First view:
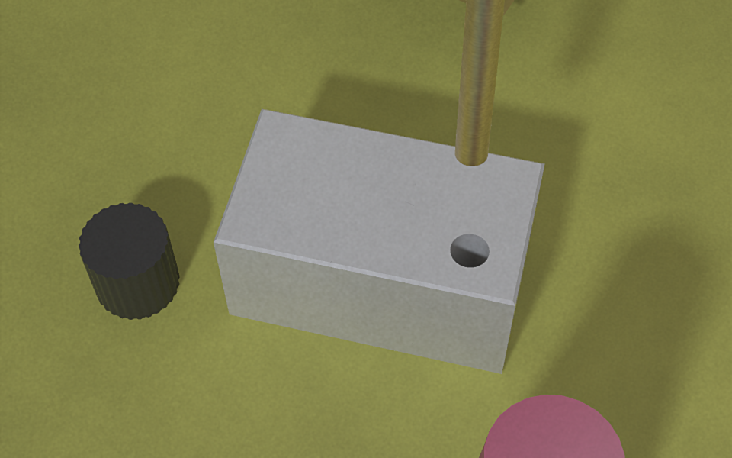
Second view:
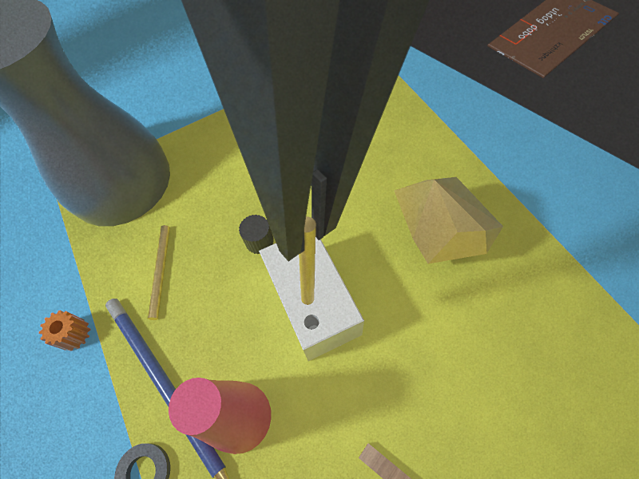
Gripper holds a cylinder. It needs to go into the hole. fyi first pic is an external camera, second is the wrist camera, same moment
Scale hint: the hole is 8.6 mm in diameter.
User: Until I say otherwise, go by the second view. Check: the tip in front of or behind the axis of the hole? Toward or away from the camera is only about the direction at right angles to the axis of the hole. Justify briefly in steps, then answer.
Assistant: The second view: tip at (307, 298), hole at (311, 322)
The first view: tip at (471, 153), hole at (469, 250)
Let g be the gap along the axis, d the offset away from the second view's camera, and s the offset to the right in the second view
s ≈ 1.2 mm
In the second view it looks 11.4 mm out along the axis: 0.27 g + 0.96 d - 0.01 s = 11.4
In the first view it looks 18.9 mm out along the axis: 0.51 g + 0.23 d + 0.83 s = 18.9
Solving: g = 34.1 mm, d = 2.3 mm
Answer: behind
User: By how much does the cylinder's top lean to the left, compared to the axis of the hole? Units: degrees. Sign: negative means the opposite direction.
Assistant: -5
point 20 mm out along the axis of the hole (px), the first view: (475, 200)
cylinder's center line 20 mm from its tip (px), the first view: (477, 82)
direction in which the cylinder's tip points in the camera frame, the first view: [0.01, 0.60, 0.80]
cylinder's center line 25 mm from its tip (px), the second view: (307, 277)
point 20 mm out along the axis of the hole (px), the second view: (308, 311)
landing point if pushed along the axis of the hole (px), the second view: (312, 317)
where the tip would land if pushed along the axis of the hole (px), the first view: (461, 242)
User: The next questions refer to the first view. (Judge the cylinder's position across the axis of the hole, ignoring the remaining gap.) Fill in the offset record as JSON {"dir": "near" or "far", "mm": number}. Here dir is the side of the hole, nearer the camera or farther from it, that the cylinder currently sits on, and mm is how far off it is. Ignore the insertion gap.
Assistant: {"dir": "far", "mm": 1.8}
